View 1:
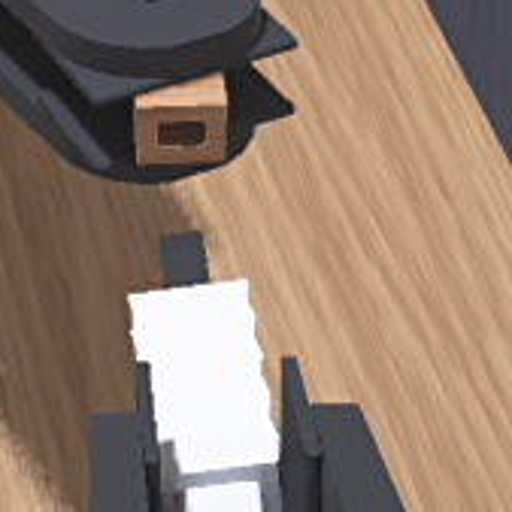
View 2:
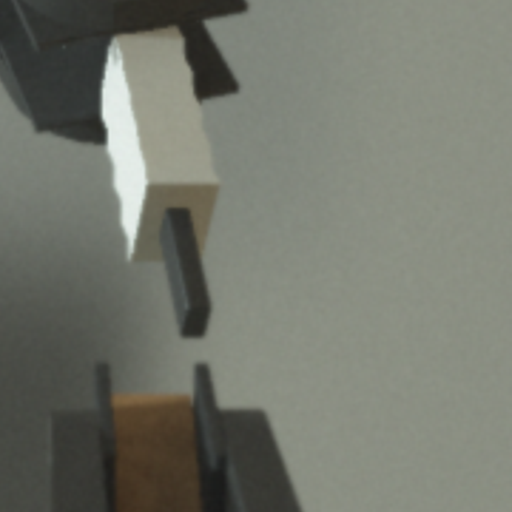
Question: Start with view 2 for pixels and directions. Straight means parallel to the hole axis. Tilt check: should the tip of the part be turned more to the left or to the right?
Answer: left

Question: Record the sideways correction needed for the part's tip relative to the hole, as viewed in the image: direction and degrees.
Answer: Left, 6°

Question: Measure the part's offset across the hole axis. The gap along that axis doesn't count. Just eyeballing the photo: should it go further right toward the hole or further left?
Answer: It should go further left.

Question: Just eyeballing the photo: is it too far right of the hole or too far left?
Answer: It's too far right.
